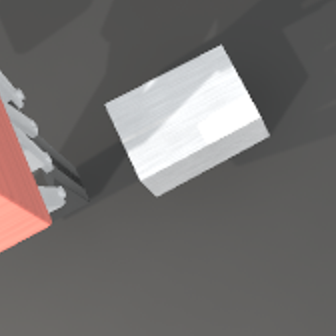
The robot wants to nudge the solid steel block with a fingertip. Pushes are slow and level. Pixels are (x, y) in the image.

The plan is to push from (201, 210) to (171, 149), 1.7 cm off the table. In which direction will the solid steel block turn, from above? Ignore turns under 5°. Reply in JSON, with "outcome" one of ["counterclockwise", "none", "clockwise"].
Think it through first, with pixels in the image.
In the image, it goes mostly up.
The center of mass is at (189, 120).
The push's line passes left of the center of mass.
Pushing up, left of the center of mass, turns it clockwise.
Answer: {"outcome": "clockwise"}
